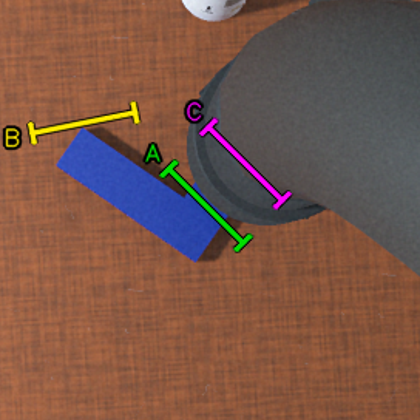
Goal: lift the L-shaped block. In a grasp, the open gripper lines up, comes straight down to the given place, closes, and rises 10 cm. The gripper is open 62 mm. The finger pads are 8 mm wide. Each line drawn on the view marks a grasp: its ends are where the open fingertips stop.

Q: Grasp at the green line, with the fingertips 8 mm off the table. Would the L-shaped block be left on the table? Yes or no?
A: No
